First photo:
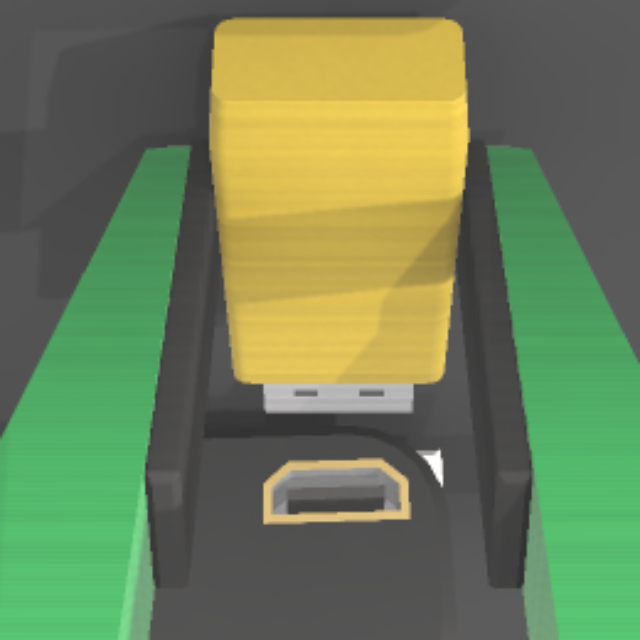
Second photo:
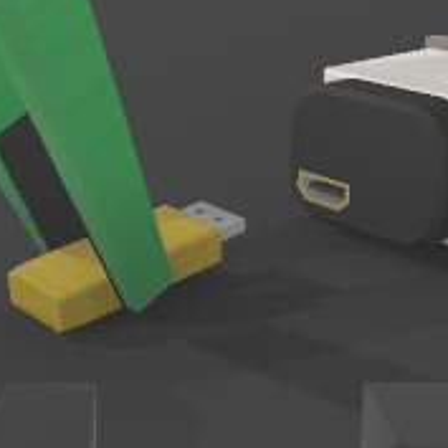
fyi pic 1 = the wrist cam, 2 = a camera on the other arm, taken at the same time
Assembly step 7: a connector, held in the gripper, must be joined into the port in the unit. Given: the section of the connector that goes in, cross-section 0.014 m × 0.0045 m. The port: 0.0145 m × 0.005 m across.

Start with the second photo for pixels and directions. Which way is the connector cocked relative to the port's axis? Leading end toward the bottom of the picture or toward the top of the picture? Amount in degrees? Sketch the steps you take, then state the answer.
Leading end at (224, 218)
50 mm back along its center line: (37, 300)
If it were straight, that would be at (33, 271)
The difference has a component of 29.2 px toward the bottom of the picture
At about 5.07 px/mm, that's 29.2 / 5.07 = 5.8 mm
Its rear end leans asin(5.8 / 50) = 7° that way, so its leading end points toward the top of the picture
=> 7° up
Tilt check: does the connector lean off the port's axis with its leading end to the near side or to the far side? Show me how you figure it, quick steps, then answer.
Leading end at (224, 218)
50 mm back along its center line: (37, 300)
If it were straight, that would be at (33, 271)
The difference has a component of 5.9 px to the far side
At about 2.51 px/mm, that's 5.9 / 2.51 = 2.4 mm
Its rear end leans asin(2.4 / 50) = 3° that way, so its leading end points to the near side
=> Near side
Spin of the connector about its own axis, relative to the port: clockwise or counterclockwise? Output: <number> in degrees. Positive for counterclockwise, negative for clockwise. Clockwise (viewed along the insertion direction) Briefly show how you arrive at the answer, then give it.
Across its leading end, its midline runs from (223, 209) to (224, 227)
Matched to the port, that would run from (223, 209) to (225, 227)
So it's rolled about 2° clockwise
=> -2
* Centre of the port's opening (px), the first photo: (335, 490)
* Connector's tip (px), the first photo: (338, 392)
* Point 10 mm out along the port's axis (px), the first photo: (336, 462)
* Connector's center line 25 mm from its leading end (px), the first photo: (338, 253)
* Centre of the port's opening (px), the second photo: (322, 191)
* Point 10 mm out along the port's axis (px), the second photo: (292, 199)
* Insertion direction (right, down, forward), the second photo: [0.79, -0.21, 0.57]
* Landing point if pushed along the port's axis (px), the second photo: (322, 191)
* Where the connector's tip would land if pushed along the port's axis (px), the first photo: (335, 490)
